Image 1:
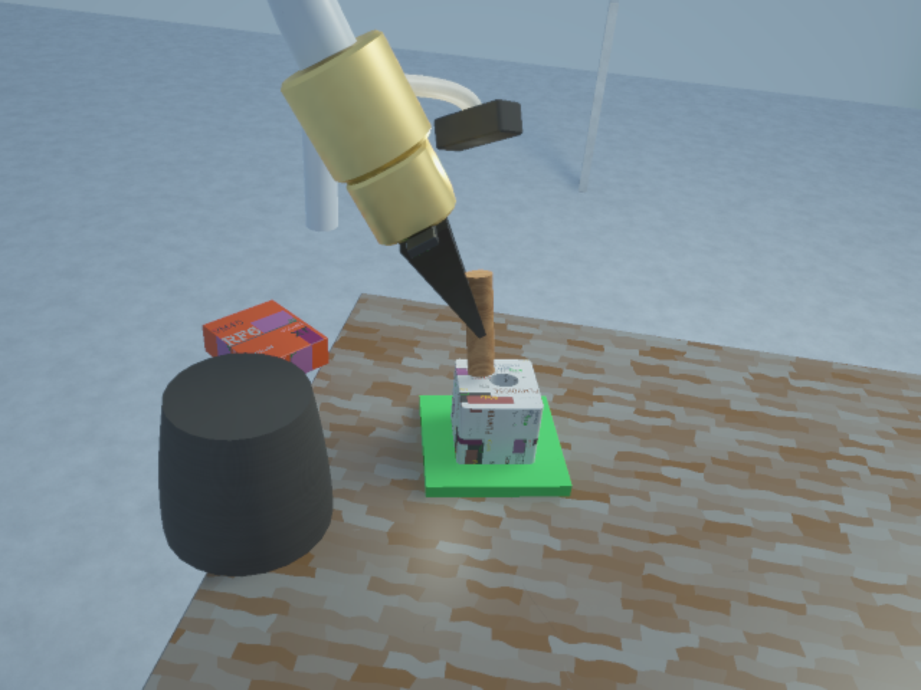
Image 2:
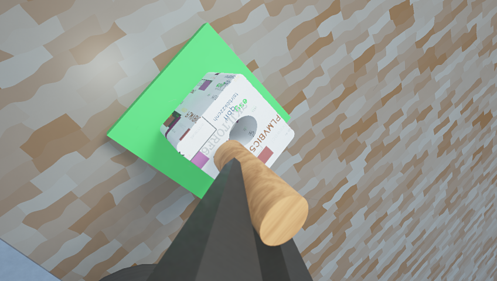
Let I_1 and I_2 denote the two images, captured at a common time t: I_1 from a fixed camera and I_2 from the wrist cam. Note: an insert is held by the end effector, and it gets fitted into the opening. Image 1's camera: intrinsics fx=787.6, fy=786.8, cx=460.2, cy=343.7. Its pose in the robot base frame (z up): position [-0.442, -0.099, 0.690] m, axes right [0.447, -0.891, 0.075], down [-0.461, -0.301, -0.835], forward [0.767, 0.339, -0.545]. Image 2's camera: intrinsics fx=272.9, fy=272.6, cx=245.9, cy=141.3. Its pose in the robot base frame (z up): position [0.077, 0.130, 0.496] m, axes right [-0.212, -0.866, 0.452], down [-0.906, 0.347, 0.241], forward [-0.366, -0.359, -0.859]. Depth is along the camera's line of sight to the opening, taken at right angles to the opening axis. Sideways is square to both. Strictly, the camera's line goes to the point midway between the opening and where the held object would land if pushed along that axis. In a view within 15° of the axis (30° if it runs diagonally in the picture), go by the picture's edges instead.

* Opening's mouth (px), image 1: (504, 380)
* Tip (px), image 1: (481, 372)
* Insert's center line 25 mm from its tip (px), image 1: (480, 342)
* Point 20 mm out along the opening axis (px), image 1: (506, 358)
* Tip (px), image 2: (227, 154)
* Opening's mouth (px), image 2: (243, 131)
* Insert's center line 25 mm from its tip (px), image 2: (239, 168)
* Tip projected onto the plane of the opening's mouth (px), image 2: (224, 151)
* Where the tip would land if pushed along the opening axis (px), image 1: (480, 378)
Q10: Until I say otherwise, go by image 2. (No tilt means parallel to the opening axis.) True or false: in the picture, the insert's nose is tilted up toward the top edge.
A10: True
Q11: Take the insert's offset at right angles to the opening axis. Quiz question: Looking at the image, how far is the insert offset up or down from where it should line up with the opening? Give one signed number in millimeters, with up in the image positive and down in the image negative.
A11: -17 mm
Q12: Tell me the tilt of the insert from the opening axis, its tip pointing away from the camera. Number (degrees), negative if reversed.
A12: +8
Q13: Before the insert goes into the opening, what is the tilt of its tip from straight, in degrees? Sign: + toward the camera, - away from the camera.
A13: -8°
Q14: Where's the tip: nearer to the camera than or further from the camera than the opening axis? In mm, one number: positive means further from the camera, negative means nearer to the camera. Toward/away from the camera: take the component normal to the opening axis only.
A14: -5
